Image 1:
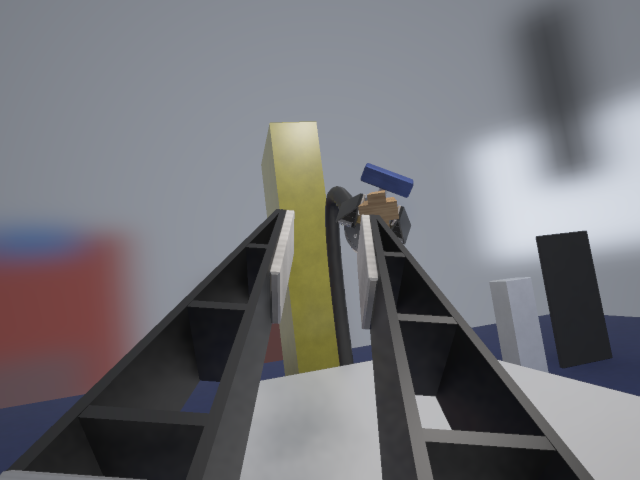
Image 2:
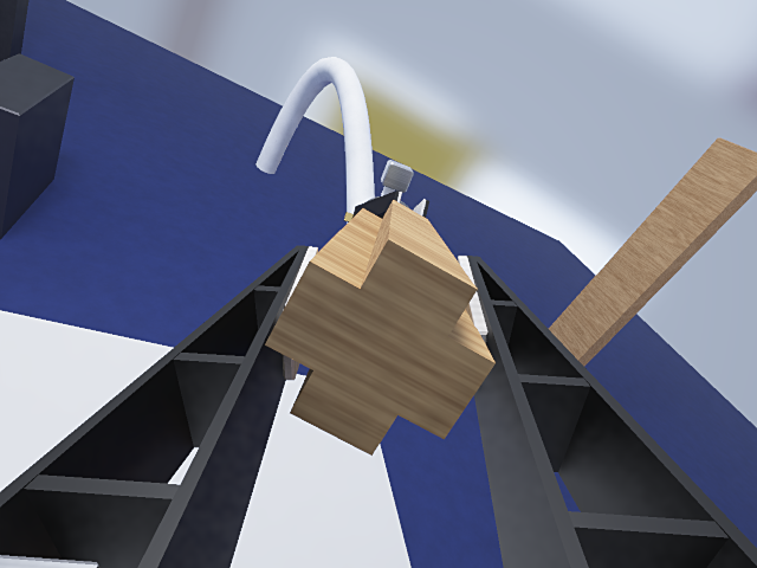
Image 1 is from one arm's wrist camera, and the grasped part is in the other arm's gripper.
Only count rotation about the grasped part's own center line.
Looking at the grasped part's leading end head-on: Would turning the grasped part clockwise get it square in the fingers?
yes

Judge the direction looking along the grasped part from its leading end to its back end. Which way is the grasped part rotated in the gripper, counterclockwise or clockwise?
counterclockwise

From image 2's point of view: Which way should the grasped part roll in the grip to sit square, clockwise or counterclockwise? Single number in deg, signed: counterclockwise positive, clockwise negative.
26.0

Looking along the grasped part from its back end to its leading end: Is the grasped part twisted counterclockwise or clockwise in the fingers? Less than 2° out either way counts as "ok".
clockwise
